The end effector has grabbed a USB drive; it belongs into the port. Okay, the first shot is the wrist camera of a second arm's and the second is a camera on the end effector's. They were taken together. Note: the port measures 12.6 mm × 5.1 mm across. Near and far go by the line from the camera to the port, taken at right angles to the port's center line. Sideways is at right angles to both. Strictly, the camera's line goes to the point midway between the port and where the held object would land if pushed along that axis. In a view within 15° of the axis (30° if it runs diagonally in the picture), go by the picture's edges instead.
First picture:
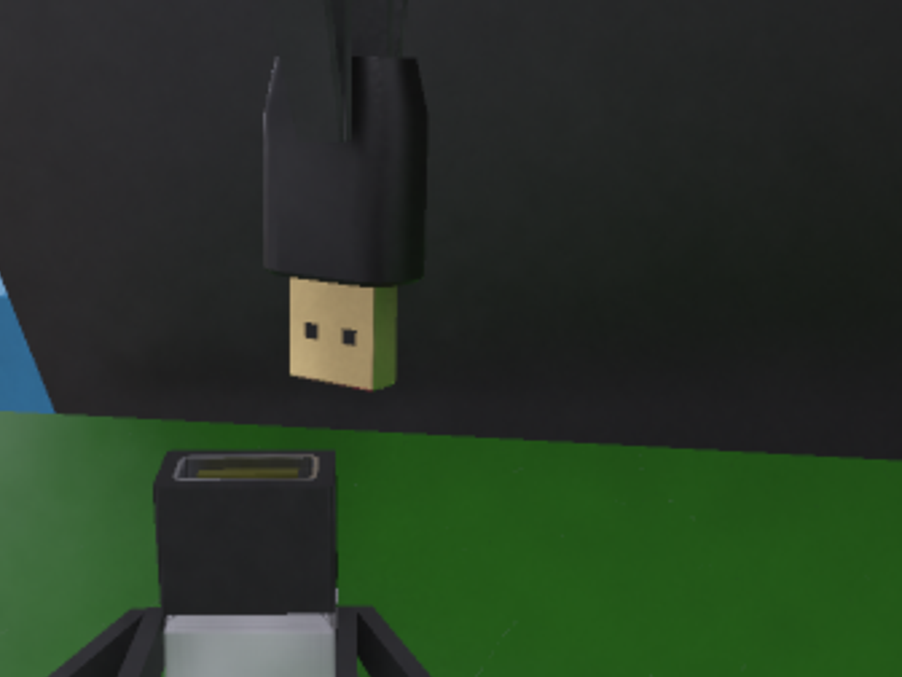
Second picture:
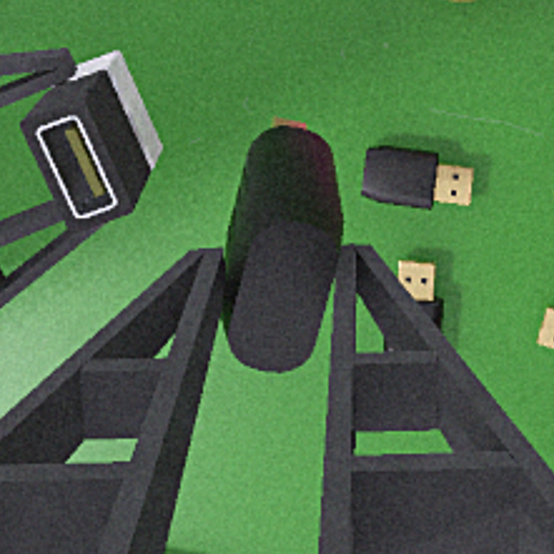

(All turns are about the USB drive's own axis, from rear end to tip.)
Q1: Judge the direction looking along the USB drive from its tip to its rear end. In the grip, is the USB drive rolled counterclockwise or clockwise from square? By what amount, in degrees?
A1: counterclockwise, 16°
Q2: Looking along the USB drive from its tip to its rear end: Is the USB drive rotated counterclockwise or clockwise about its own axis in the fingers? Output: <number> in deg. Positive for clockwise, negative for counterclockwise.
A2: -16
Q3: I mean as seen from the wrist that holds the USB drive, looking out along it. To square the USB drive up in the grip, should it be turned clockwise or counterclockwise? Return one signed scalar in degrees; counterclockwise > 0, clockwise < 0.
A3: 16
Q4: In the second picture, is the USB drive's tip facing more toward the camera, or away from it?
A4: away
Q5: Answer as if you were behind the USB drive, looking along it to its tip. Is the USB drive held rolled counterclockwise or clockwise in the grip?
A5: clockwise
